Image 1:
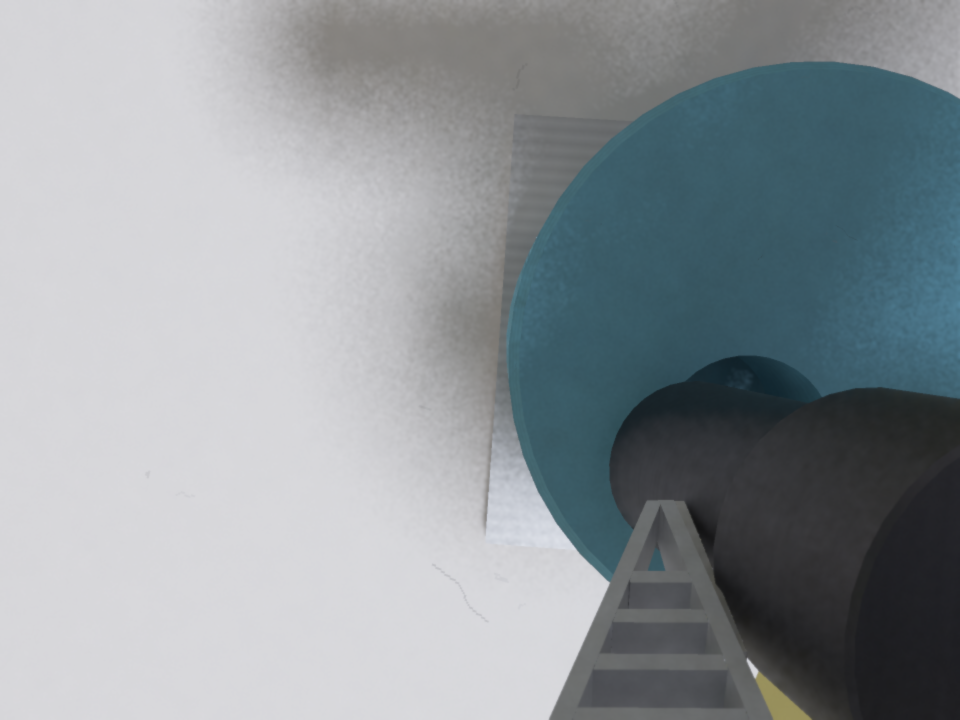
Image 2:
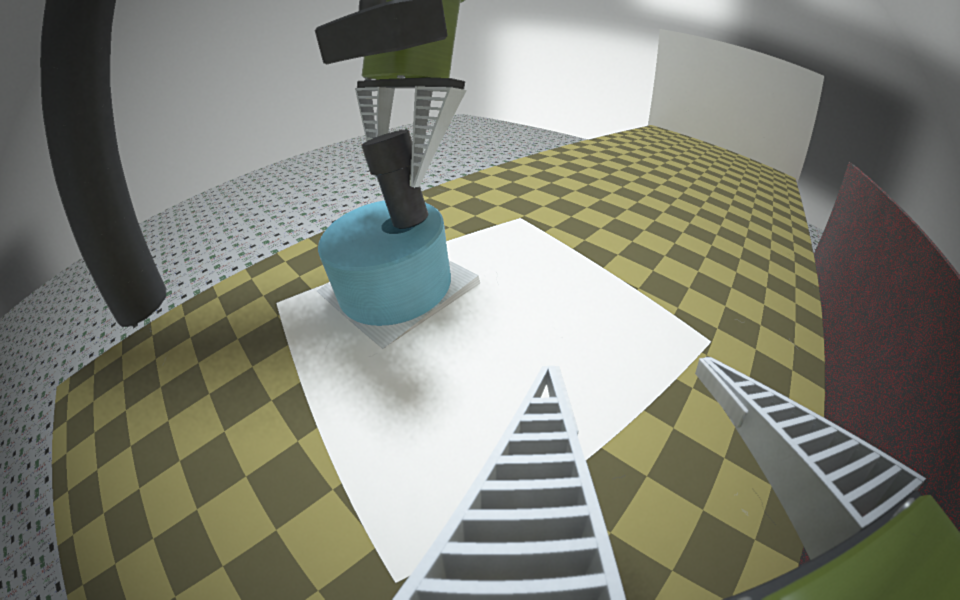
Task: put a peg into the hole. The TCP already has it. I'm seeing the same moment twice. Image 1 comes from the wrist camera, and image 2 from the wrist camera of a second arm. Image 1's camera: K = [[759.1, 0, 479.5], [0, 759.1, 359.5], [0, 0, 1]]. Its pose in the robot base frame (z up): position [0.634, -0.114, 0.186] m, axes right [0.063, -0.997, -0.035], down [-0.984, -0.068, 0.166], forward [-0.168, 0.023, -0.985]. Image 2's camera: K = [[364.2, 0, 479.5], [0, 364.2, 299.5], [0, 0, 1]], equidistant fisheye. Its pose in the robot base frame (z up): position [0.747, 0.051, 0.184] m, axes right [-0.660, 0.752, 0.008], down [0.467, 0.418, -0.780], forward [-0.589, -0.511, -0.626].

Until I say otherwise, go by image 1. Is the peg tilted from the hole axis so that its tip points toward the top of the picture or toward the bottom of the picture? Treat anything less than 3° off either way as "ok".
ok
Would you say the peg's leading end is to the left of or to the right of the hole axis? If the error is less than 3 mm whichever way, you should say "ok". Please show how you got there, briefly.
Tip at (686, 464), hole at (746, 440)
Gap along the axis ≈ 3.5 mm
Pushed straight in, it lands at (681, 459)
Its miss has a component of 64.5 px to the left
Scale that way ≈ 6.0 px/mm
Offset = 64.5 / 6.0 = 10.8 mm
So: left
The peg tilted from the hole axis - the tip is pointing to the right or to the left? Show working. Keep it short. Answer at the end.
Tip at (686, 464)
50 mm back along its center line: (900, 565)
If it were straight, that would be at (810, 569)
The difference has a component of 94.6 px to the right
At about 10.3 px/mm, that's 94.6 / 10.3 = 9.2 mm
Its back end leans asin(9.2 / 50) = 11° that way, so its tip points to the left
So: left
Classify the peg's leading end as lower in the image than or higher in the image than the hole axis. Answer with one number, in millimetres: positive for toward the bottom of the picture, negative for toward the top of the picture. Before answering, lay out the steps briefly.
Tip at (686, 464), hole at (746, 440)
Gap along the axis ≈ 3.5 mm
Pushed straight in, it lands at (681, 459)
Its miss has a component of 19.3 px toward the bottom of the picture
Scale that way ≈ 5.89 px/mm
Offset = 19.3 / 5.89 = 3.3 mm
So: 3.3
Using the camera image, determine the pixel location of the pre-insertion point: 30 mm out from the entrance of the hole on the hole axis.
(821, 481)
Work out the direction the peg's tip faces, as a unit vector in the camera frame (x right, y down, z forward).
[-0.16, -0.06, 0.99]
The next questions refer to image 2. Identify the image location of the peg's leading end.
(411, 221)
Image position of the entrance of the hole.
(399, 223)
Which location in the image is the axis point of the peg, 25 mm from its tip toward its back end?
(401, 190)
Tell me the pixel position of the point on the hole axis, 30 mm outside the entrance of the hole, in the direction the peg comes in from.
(392, 188)
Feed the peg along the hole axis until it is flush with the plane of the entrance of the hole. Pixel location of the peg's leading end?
(412, 225)
